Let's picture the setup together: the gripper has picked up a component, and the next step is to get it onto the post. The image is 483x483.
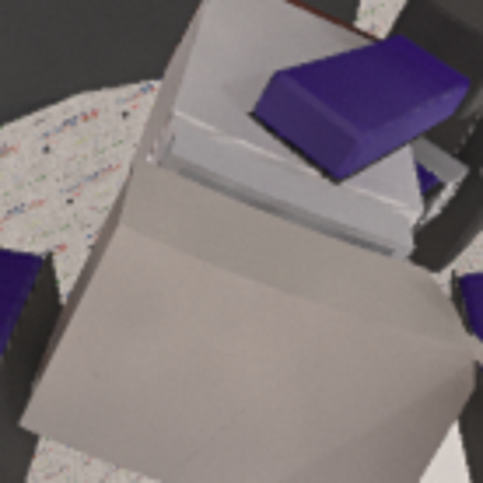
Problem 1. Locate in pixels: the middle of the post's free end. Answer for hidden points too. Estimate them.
(258, 261)

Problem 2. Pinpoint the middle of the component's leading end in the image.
(240, 305)

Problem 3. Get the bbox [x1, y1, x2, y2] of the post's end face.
[109, 152, 414, 349]

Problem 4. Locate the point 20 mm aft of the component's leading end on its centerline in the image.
(249, 360)

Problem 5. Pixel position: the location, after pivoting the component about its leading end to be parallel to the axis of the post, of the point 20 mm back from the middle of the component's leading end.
(232, 391)

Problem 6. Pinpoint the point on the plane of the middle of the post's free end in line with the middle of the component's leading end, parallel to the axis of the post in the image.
(245, 258)

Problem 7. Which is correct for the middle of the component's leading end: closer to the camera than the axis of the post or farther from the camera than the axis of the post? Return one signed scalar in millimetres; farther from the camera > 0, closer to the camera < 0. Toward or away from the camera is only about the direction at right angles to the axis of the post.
-0.4

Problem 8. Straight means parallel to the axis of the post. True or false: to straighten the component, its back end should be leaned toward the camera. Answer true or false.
false

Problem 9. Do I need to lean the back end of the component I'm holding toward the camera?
No.

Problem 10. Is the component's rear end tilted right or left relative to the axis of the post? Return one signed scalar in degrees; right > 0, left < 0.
6

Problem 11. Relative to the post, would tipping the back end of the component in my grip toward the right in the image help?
No

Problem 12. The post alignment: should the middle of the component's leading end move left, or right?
right

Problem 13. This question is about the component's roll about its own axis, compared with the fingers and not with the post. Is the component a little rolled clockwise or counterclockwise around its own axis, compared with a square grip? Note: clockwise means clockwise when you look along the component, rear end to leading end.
clockwise

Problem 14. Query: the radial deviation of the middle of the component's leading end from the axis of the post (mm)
2.3
